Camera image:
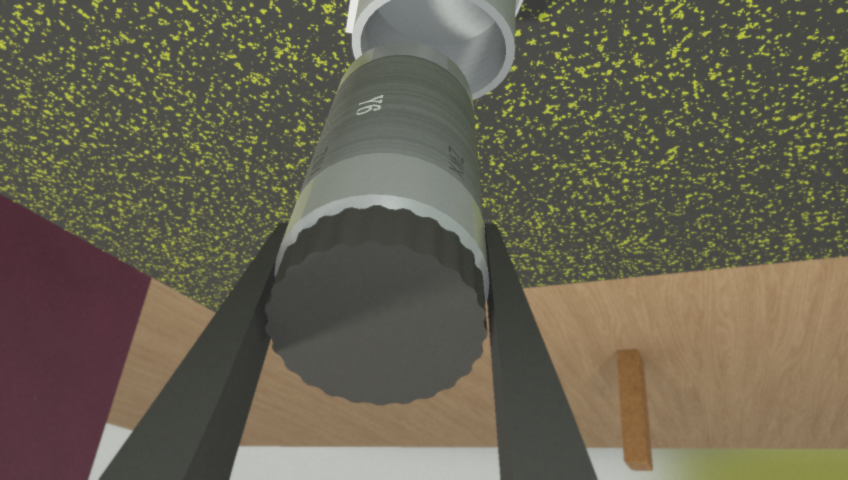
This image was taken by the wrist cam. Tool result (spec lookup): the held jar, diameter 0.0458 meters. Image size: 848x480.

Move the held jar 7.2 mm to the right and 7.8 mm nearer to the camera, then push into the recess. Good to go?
No. Swing the held jar's rear end 26.6° further from the camera, pivoting on its leading end. Then make that move, and push it straight in.
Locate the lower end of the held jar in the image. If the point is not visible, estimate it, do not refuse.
[405, 107]
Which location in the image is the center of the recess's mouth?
[432, 52]
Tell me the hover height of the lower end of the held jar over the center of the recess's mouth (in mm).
18.8 mm
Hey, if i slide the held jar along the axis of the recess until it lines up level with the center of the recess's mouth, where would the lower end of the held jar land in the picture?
[410, 65]
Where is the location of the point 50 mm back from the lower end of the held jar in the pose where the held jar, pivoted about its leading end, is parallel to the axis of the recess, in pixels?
[389, 237]
